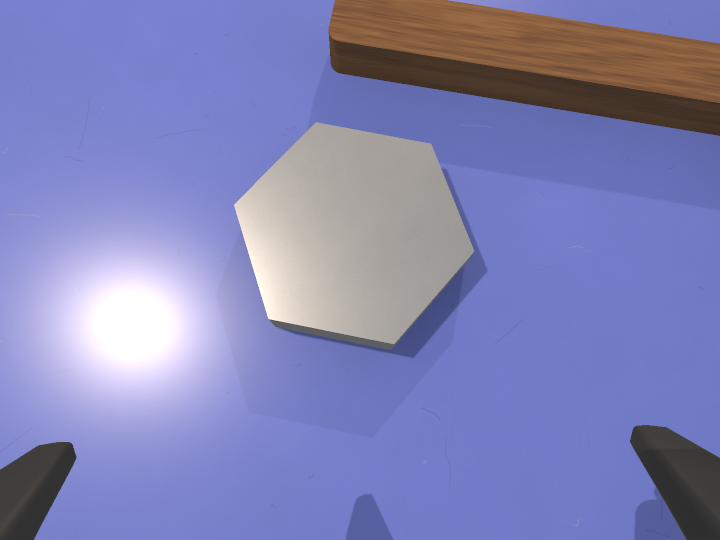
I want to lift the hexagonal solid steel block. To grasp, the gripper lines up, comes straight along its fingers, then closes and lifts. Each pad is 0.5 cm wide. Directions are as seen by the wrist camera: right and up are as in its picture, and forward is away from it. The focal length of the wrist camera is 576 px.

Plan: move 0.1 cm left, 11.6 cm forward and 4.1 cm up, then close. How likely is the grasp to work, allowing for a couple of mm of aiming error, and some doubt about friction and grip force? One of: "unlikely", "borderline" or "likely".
borderline

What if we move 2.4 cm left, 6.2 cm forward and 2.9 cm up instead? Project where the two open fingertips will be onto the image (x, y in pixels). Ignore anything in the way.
(98, 267) and (432, 259)

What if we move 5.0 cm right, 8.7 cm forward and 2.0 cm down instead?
(373, 426) and (659, 418)

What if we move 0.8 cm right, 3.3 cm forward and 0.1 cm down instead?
(189, 405) and (599, 394)
